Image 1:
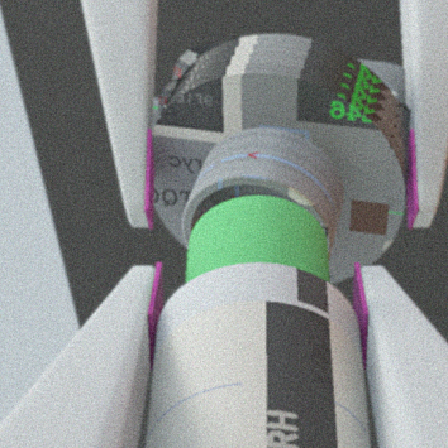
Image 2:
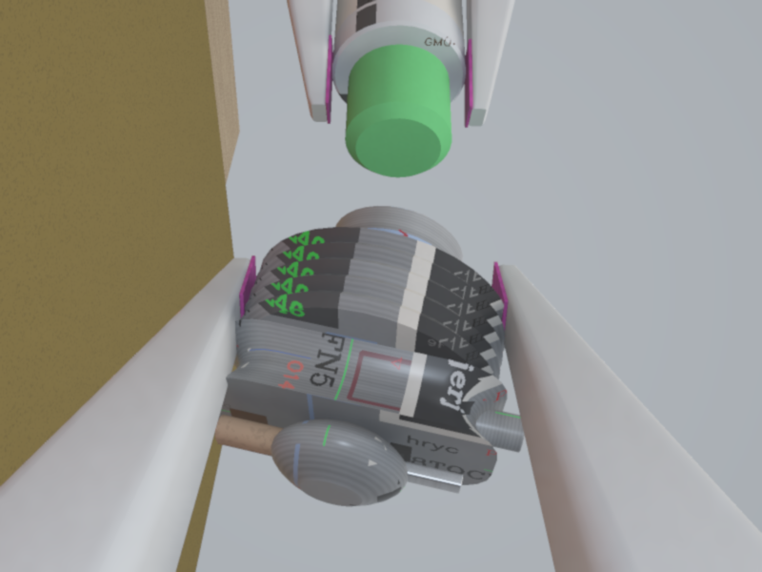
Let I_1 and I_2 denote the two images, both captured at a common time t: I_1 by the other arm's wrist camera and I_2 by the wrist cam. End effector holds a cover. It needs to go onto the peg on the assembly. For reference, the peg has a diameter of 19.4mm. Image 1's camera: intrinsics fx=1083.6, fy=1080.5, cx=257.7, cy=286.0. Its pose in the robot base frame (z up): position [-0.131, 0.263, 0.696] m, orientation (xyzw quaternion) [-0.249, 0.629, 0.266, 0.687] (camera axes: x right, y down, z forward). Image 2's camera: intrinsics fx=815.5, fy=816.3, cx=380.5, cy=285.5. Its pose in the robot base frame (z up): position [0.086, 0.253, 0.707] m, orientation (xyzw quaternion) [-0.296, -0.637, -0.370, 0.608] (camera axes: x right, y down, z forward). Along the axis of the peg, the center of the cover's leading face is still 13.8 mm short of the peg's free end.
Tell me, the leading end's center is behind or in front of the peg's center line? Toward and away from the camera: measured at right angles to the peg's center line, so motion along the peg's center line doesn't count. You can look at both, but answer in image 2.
behind

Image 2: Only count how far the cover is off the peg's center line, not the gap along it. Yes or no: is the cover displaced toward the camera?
No

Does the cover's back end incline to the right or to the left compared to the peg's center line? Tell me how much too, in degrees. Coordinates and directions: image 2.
left, 12°

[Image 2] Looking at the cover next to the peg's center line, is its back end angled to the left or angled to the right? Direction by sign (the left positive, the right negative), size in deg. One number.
12
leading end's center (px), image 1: [255, 238]
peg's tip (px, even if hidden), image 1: [258, 241]
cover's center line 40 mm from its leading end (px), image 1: [301, 102]
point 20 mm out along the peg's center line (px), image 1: [258, 157]
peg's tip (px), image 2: [398, 149]
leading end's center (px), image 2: [397, 247]
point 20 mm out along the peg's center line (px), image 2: [397, 238]
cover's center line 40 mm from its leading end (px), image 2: [342, 450]
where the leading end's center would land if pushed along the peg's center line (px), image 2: [398, 189]
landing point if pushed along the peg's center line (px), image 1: [255, 298]
